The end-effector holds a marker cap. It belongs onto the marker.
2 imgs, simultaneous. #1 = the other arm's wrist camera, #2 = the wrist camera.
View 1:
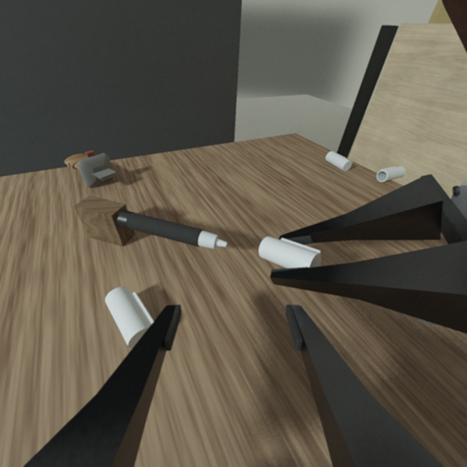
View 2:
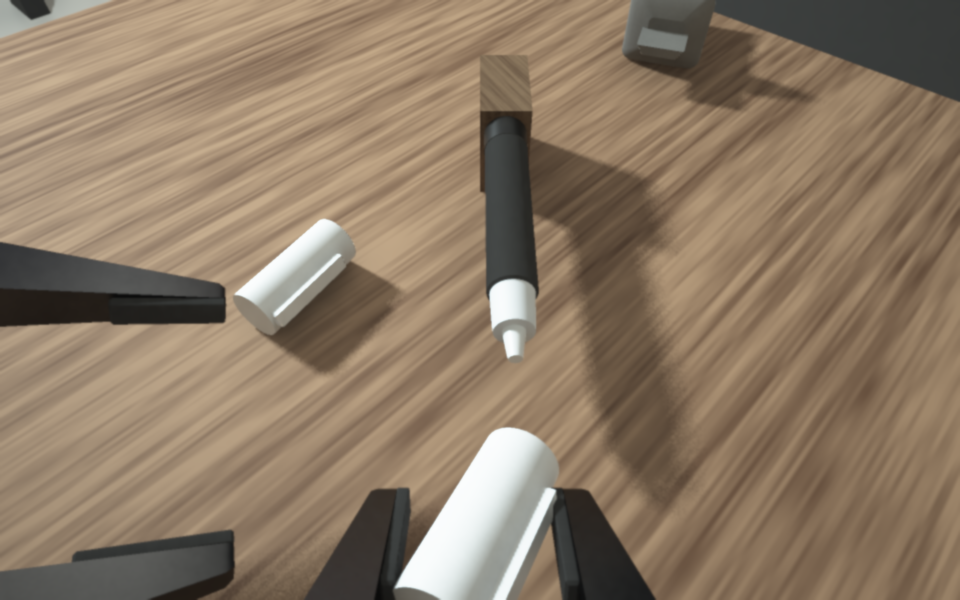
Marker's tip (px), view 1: (226, 244)
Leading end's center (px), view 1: (265, 247)
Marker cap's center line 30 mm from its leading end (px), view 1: (303, 261)
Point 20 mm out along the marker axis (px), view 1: (251, 251)
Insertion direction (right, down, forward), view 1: [-0.95, -0.23, 0.19]
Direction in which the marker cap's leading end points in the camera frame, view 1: [-0.71, -0.27, 0.65]
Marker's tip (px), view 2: (515, 359)
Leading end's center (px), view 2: (522, 457)
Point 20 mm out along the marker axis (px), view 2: (518, 433)
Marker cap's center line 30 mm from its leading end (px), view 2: (454, 582)
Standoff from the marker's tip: 29.3 mm
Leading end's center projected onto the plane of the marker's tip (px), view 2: (516, 340)
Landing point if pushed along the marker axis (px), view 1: (226, 237)
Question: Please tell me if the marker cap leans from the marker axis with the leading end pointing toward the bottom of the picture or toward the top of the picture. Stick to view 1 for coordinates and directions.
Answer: Up
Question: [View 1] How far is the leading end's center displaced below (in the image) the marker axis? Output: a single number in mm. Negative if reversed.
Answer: -5.4
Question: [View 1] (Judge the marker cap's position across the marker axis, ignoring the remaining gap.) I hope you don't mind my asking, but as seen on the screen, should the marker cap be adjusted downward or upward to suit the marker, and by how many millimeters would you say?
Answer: Downward, 5.4 mm
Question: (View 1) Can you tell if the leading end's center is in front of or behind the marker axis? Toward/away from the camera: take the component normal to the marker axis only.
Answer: In front
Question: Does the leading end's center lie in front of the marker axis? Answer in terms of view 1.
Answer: Yes
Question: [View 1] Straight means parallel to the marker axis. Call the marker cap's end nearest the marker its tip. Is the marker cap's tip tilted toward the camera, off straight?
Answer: No.
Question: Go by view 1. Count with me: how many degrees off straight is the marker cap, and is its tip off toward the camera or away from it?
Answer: 29.7 degrees, away from the camera.
